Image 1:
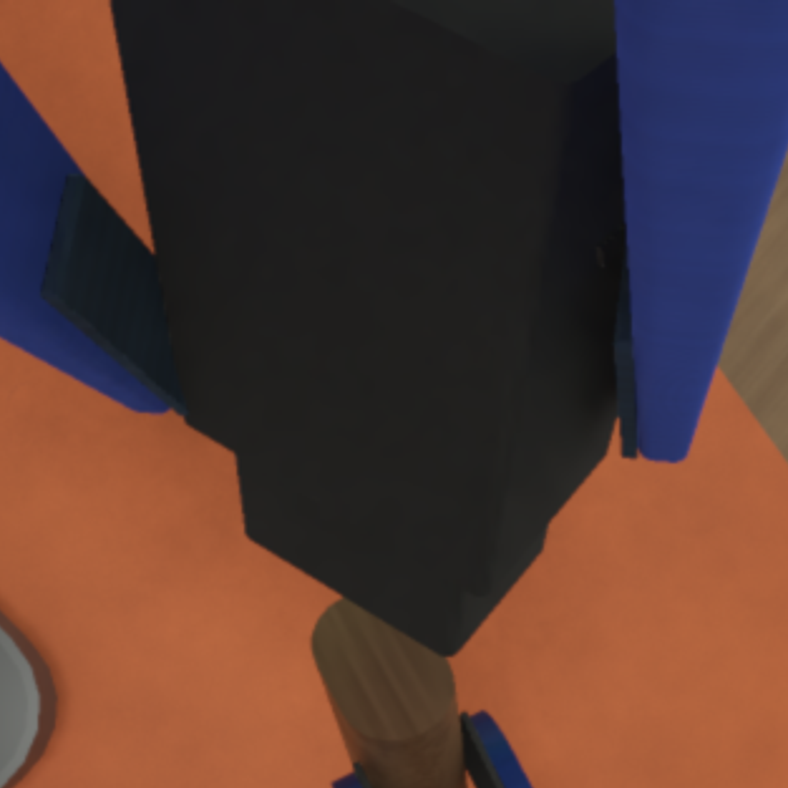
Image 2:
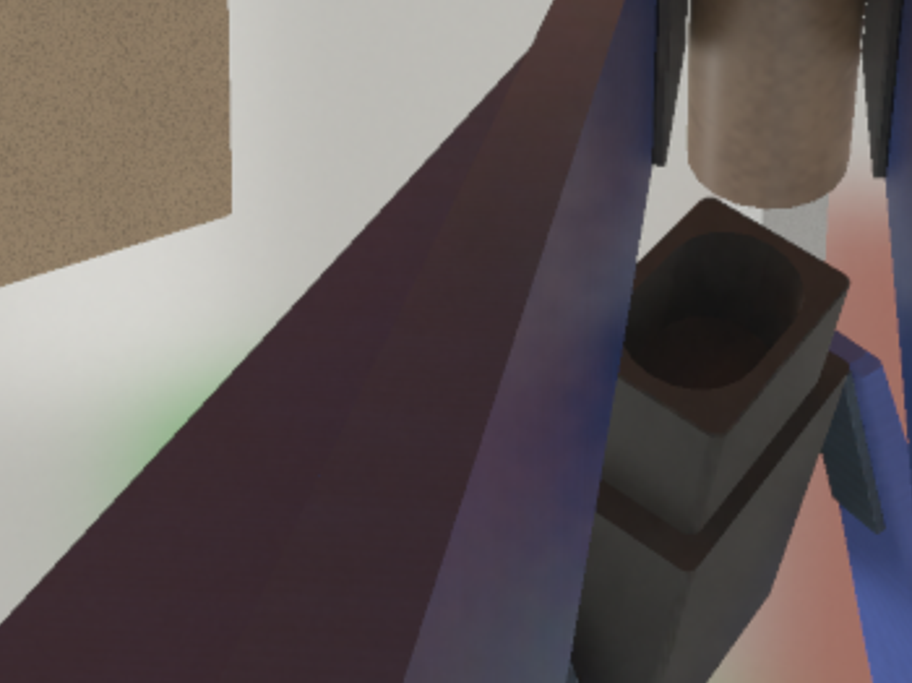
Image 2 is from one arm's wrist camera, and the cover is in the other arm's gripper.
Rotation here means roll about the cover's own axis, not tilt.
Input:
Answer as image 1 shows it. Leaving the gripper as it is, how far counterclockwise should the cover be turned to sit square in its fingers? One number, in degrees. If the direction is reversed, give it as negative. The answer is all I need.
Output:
23
